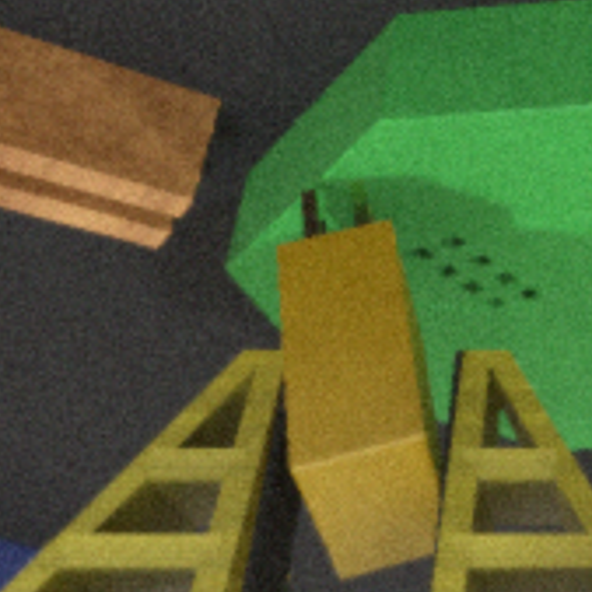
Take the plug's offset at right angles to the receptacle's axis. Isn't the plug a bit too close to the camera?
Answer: Yes
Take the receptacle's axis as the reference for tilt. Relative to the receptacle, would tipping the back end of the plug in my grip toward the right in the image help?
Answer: No
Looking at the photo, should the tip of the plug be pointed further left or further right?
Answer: It should be pointed further right.
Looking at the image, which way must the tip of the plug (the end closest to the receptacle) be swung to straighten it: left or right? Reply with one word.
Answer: right
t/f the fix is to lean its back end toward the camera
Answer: false
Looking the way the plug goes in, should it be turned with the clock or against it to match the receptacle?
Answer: Against it
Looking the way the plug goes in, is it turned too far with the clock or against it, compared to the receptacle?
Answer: With it
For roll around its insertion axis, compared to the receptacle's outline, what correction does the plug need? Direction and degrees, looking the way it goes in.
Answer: Counterclockwise 30°
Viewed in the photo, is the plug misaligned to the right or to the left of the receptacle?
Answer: Left
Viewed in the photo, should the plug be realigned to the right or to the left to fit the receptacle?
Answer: Right
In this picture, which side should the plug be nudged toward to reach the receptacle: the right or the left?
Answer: It should be nudged toward the right.
